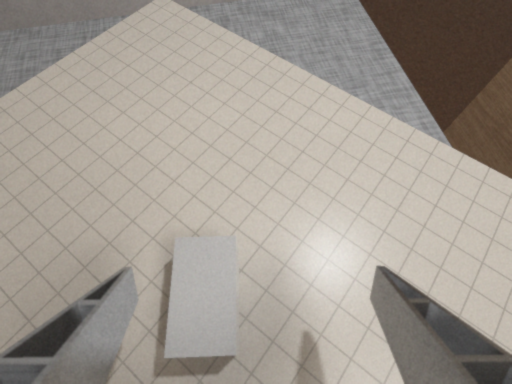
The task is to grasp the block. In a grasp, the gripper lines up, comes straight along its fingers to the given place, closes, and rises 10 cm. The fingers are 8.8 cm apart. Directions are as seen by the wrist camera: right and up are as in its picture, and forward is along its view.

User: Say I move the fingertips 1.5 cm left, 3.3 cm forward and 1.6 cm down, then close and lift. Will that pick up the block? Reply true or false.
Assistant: true

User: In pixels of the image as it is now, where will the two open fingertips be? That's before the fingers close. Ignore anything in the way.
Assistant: [131, 295] and [314, 294]

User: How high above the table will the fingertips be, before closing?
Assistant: 2.2 cm

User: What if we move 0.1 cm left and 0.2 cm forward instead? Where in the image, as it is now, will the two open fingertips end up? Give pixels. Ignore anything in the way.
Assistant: [134, 282] and [367, 281]

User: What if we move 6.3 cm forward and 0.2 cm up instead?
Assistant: [180, 245] and [329, 245]

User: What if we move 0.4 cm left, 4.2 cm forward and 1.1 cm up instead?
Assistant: [160, 236] and [332, 235]

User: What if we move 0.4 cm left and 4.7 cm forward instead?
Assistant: [164, 256] and [330, 255]

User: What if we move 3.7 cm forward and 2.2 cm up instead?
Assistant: [166, 216] and [342, 216]
